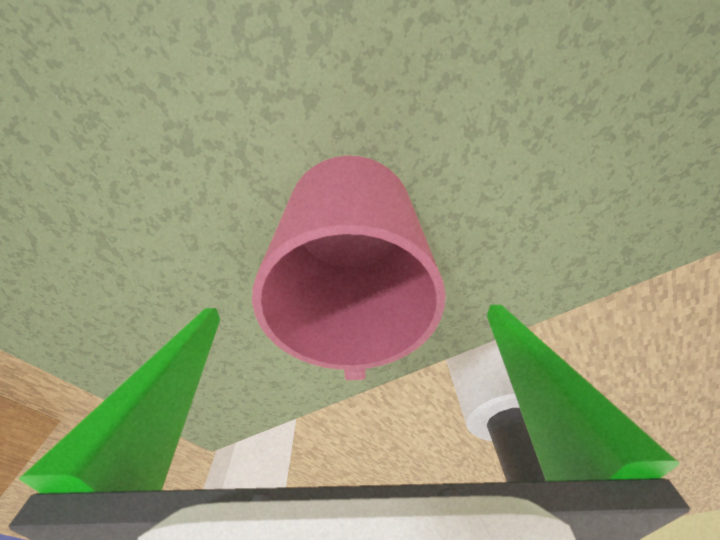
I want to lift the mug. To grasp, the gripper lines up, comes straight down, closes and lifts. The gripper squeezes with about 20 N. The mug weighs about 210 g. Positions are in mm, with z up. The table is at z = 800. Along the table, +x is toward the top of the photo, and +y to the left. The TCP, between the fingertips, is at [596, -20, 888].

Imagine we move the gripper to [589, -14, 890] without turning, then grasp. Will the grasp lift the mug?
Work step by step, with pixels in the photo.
Open fingertips: [206, 331] and [472, 327]
Their height above the table: 90 mm
Way in: clear.
Between the pads: nothing. They close 5 mm short of it.
Answer: No.

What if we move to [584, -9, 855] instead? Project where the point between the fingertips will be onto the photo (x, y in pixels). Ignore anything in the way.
[333, 285]

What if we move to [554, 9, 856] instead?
[303, 328]

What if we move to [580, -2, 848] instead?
[320, 282]

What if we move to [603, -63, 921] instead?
[498, 368]

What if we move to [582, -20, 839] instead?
[354, 269]

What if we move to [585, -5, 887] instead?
[319, 330]

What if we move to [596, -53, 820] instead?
[410, 230]
